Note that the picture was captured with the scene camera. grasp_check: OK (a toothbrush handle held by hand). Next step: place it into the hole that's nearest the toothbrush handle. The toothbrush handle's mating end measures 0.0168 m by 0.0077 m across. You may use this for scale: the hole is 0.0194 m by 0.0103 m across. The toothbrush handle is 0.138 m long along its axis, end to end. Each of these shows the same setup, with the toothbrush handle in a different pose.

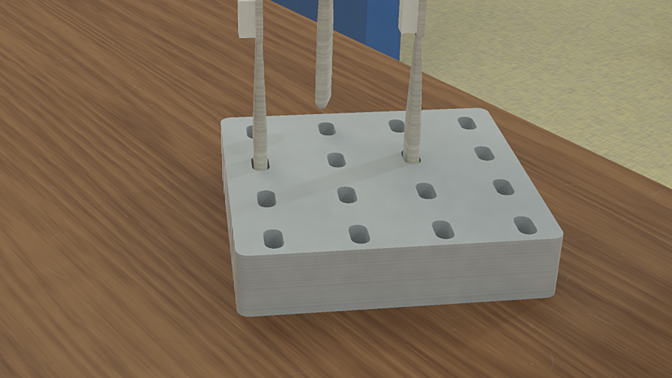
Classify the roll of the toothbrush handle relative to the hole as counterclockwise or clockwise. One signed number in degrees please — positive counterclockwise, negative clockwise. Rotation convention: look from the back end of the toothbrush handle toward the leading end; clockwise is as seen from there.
-20

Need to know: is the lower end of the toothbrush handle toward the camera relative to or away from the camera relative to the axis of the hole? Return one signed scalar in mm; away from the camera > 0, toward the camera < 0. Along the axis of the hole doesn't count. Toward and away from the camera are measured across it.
3

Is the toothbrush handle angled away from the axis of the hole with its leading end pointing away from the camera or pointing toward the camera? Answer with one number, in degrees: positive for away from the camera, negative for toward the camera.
2

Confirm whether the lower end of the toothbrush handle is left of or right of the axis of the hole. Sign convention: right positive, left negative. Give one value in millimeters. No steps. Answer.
-3

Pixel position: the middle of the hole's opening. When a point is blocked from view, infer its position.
(326, 128)

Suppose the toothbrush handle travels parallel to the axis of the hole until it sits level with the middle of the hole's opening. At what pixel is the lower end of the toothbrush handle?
(322, 126)

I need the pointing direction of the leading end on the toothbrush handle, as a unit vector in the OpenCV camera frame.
[-0.03, 0.85, 0.52]

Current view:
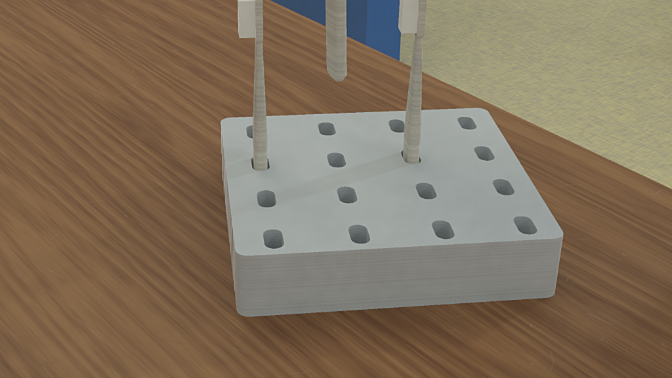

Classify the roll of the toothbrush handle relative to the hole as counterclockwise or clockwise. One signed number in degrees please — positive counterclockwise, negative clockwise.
21

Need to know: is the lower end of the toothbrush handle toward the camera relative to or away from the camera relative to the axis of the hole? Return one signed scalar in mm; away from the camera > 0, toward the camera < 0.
1

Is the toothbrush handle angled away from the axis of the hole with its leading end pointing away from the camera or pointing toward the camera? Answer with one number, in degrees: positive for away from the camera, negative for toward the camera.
3

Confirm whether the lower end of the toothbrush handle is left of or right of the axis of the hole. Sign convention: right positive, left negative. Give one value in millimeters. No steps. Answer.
5

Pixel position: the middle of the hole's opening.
(326, 128)

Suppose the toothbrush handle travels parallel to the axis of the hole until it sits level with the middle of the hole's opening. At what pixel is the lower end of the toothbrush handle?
(335, 128)

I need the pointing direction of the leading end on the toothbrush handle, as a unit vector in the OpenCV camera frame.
[0.01, 0.85, 0.53]

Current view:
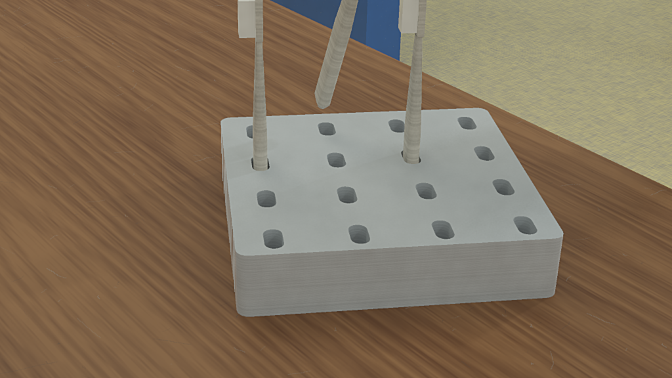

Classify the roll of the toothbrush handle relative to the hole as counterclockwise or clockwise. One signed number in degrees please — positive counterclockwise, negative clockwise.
6

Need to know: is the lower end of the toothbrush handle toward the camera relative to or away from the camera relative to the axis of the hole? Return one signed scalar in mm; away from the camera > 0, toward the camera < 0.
-2

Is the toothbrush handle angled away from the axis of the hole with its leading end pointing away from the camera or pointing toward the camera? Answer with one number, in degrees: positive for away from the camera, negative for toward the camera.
8

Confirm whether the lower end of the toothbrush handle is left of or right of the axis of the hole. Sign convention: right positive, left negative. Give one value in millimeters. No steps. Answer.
-4

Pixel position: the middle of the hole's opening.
(326, 128)

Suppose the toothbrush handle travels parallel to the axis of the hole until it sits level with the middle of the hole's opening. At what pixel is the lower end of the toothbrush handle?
(320, 129)

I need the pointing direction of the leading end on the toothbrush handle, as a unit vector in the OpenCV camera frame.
[-0.24, 0.77, 0.59]
